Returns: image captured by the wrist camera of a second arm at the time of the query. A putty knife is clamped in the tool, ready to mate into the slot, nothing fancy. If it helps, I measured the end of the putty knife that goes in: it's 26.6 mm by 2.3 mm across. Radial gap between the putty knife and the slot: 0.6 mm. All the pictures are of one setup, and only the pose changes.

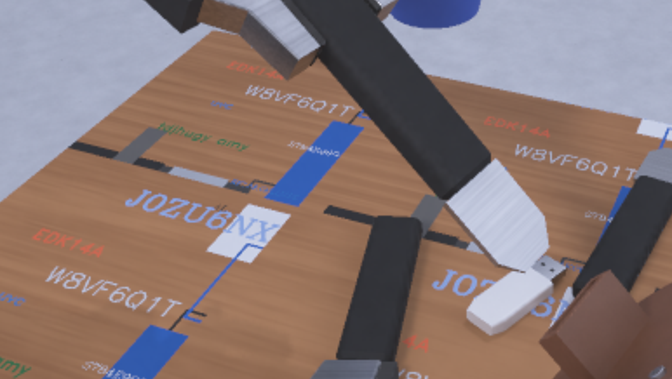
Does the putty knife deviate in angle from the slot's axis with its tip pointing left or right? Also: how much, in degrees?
0 degrees

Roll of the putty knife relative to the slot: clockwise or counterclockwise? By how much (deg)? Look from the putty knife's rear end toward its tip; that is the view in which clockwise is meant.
0 degrees

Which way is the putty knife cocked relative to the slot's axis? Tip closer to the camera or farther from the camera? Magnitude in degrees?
0 degrees
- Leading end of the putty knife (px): (536, 260)

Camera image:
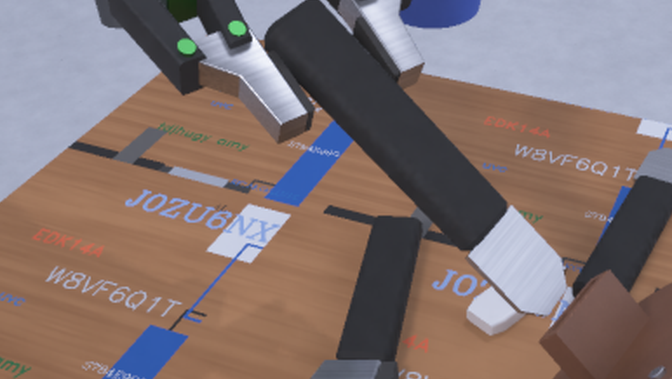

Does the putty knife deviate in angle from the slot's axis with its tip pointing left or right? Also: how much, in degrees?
Right, 3 degrees

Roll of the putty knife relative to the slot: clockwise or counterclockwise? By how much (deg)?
0 degrees

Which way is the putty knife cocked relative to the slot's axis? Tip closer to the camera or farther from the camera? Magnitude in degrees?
Farther, 3 degrees
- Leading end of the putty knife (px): (556, 302)

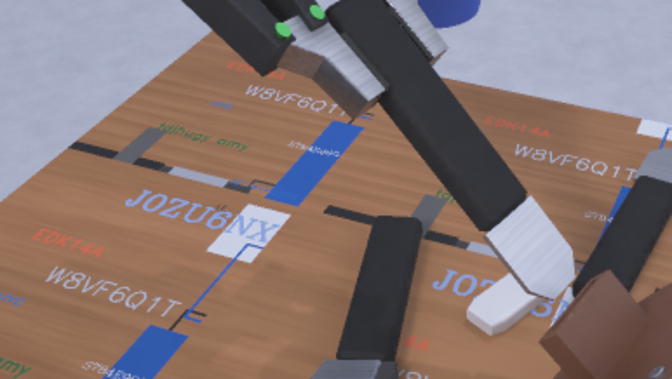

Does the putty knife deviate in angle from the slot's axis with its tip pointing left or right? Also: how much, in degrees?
Left, 2 degrees

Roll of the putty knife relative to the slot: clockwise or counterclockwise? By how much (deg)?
0 degrees

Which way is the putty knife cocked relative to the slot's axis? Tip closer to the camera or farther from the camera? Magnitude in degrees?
Closer, 1 degree
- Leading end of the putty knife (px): (563, 289)

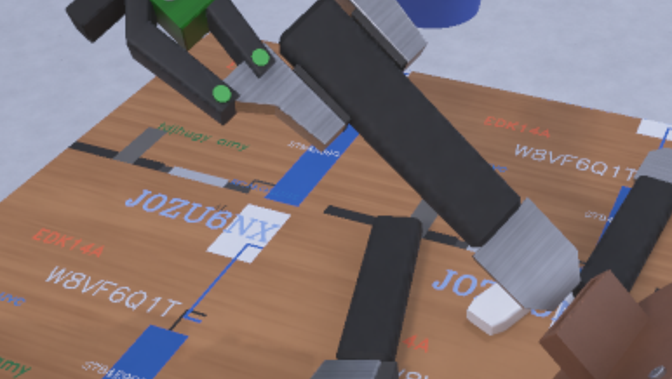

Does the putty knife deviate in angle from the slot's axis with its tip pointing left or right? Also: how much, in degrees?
Right, 4 degrees

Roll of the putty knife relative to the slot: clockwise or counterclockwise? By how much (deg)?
Clockwise, 22 degrees

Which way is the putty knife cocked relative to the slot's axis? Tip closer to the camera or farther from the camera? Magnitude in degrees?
Farther, 3 degrees
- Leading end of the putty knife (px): (566, 296)

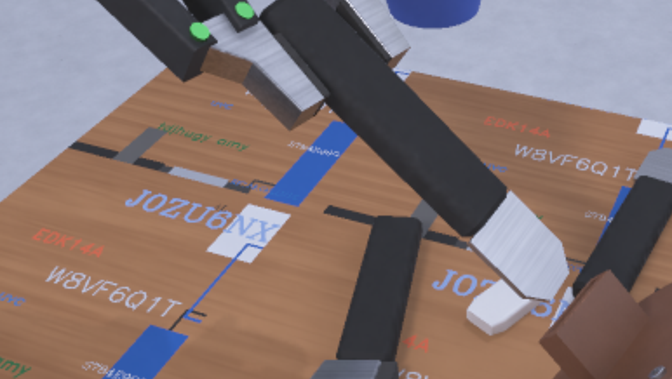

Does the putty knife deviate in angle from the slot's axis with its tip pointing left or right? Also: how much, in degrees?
Right, 5 degrees

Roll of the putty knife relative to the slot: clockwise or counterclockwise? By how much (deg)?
Counterclockwise, 2 degrees

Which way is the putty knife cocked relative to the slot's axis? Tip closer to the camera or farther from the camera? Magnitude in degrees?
Farther, 4 degrees
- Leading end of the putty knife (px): (559, 287)
